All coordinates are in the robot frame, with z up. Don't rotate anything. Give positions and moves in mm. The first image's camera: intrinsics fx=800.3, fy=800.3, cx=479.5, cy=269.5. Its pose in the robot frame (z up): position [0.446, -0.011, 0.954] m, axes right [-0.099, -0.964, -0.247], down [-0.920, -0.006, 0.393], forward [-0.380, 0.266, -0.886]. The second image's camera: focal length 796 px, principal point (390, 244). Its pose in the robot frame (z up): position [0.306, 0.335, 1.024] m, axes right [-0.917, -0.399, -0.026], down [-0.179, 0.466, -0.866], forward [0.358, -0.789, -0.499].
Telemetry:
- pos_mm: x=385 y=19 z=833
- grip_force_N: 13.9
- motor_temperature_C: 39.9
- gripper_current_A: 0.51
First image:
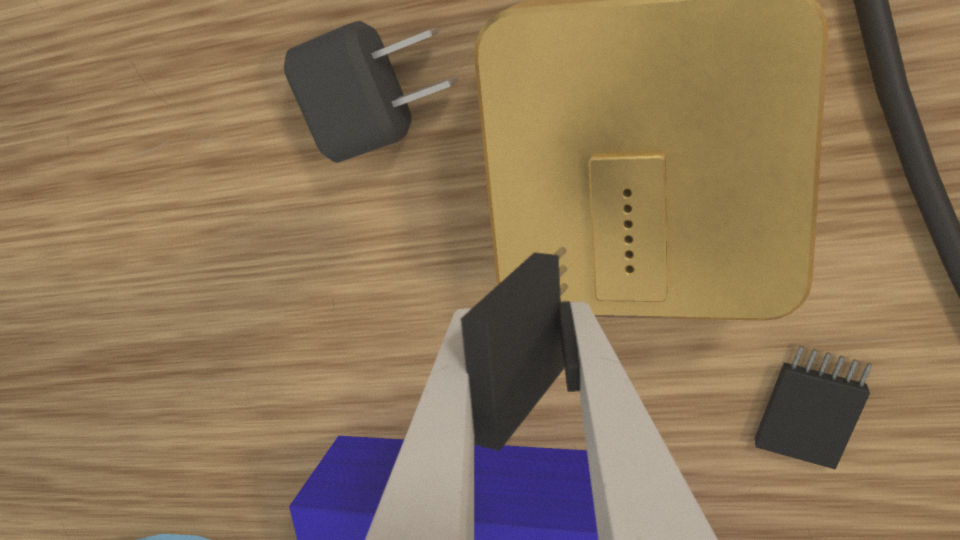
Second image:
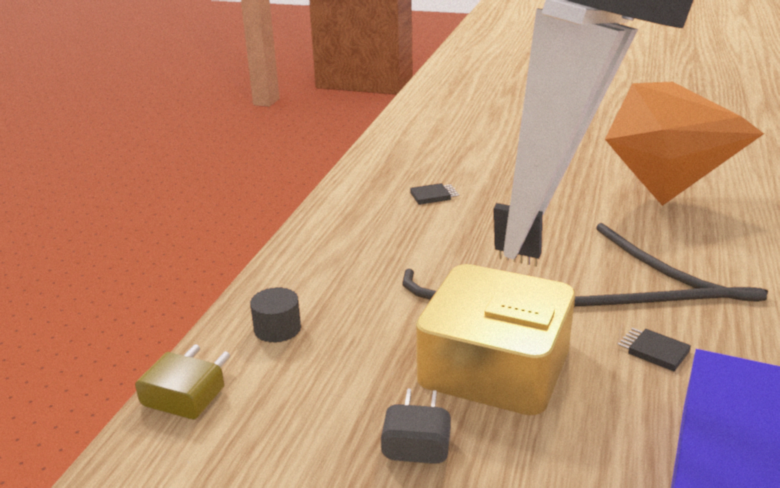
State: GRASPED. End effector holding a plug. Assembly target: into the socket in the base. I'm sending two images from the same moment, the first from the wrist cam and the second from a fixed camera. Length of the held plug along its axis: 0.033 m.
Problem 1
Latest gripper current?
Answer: 0.51 A
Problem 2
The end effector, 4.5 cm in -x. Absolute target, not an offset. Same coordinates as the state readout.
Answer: x=340 y=19 z=833
